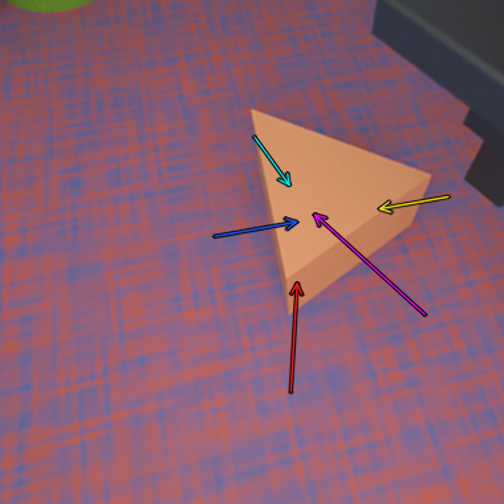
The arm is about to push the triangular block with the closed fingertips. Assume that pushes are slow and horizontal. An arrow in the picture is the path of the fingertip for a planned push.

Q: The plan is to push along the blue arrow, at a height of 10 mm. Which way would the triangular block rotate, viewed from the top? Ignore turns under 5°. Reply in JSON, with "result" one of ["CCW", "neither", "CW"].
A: {"result": "neither"}
